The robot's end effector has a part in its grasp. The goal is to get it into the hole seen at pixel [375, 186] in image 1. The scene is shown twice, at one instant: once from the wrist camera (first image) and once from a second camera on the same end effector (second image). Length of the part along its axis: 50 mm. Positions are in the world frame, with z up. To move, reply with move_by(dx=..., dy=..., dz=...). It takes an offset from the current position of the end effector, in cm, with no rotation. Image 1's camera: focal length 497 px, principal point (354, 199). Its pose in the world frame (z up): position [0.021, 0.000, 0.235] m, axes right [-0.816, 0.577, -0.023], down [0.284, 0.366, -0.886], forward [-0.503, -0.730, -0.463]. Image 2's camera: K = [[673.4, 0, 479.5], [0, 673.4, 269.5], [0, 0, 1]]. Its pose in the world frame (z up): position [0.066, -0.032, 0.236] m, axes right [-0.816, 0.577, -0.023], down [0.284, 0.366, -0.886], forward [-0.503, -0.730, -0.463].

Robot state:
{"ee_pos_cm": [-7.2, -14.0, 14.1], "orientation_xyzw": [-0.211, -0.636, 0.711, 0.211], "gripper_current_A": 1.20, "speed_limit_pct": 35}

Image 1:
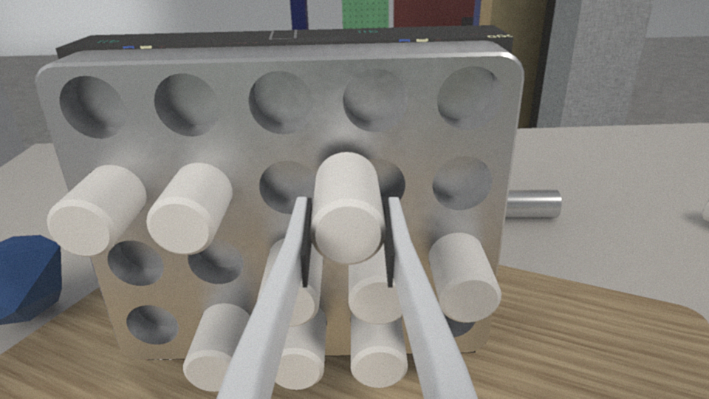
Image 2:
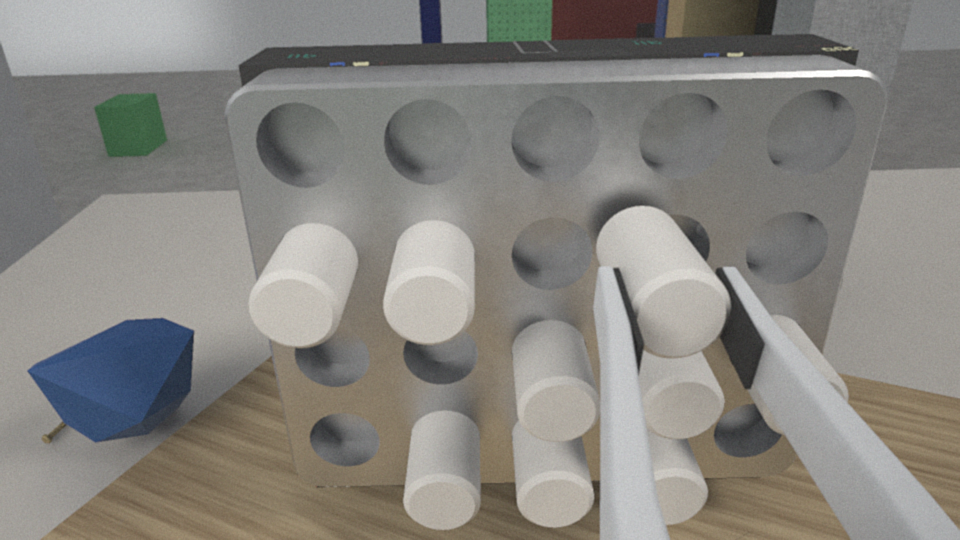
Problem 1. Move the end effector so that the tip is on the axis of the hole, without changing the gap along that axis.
move_by(dx=-1.1, dy=0.8, dz=-0.7)
